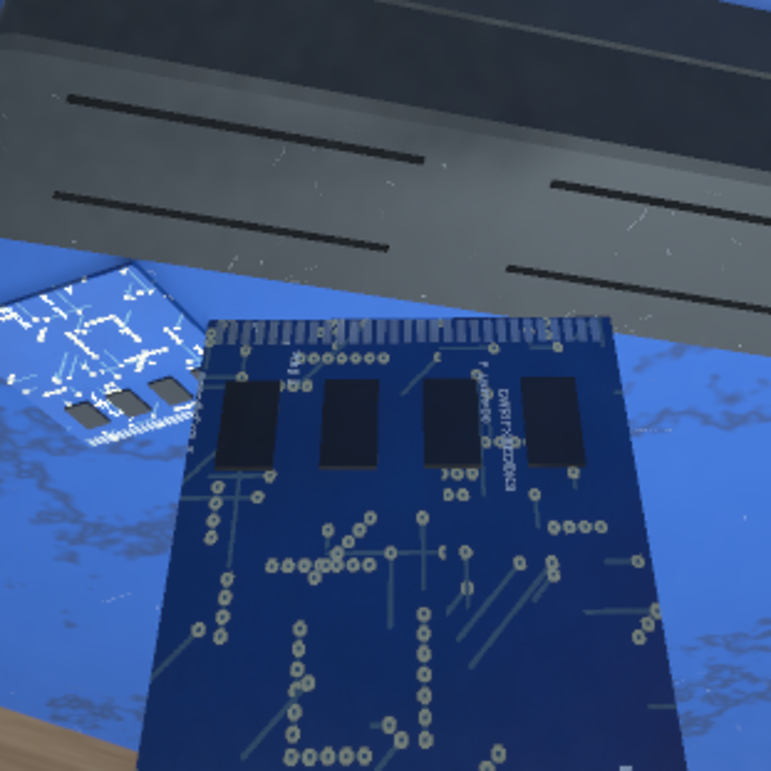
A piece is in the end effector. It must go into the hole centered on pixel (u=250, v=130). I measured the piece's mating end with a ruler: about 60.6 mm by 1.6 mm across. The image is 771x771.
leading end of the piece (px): (409,320)
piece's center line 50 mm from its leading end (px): (411,733)
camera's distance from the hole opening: 19.4 cm
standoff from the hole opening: 29.1 mm
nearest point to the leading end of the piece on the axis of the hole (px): (227,286)
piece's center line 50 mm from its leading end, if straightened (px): (411,733)
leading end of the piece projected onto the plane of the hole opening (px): (409,164)
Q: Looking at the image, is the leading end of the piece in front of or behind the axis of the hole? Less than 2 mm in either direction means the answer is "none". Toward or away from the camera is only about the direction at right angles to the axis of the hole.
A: behind
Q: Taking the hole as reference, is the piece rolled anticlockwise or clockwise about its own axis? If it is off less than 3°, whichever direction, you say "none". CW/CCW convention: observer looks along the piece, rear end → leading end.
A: anticlockwise
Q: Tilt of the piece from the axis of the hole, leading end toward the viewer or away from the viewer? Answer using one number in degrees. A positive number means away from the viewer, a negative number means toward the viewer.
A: 0.0
